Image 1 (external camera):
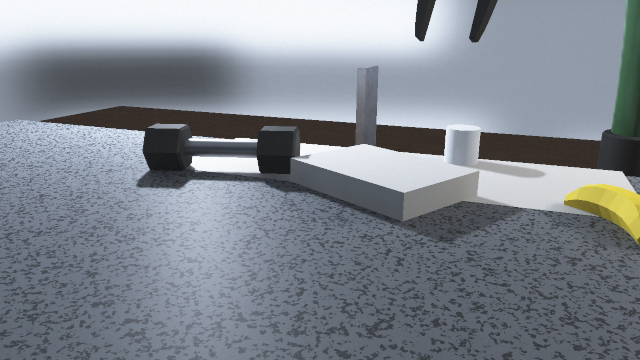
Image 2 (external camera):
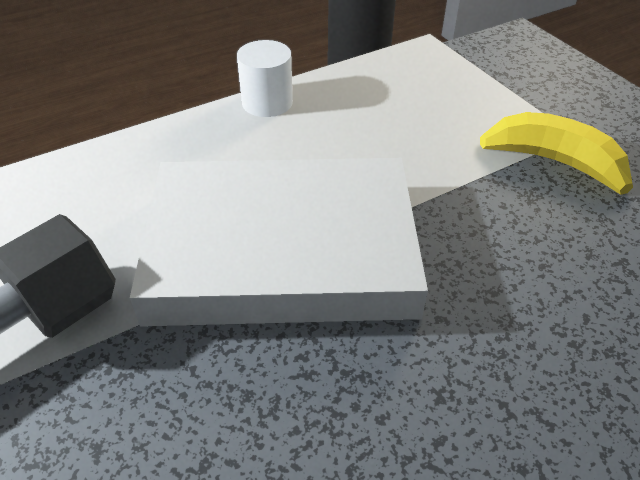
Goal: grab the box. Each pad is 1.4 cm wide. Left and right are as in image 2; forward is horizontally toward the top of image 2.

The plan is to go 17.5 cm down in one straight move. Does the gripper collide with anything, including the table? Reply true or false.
true
